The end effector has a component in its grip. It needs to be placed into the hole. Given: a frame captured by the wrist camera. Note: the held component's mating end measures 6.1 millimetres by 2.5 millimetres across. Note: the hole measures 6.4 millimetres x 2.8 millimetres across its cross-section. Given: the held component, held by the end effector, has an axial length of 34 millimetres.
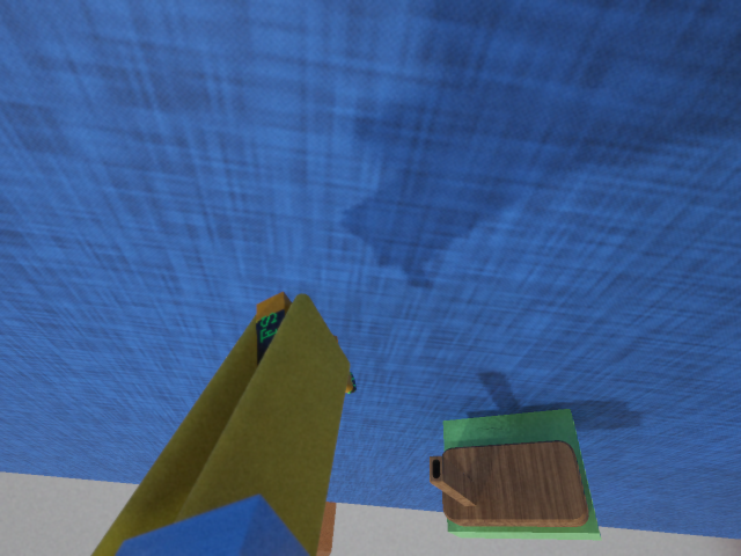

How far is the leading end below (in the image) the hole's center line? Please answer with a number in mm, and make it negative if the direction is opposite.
-5.9
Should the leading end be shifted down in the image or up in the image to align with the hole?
Down
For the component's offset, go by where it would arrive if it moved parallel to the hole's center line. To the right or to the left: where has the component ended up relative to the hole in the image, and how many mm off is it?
To the left, 0.9 mm
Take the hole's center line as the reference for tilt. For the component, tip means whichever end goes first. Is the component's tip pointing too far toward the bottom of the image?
No
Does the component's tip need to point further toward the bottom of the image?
Yes
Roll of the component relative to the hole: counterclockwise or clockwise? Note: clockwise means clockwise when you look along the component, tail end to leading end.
Counterclockwise
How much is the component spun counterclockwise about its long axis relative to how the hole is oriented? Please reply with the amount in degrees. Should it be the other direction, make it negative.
13.8
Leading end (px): [352, 385]
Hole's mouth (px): [436, 468]
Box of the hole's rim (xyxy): [432, 459, 440, 478]
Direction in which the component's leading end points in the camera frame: [0.44, 0.52, 0.73]
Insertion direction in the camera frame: [0.43, 0.57, 0.70]
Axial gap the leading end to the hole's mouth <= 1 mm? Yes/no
No
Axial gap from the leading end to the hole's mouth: 60.7 mm
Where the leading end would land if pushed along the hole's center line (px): [432, 451]
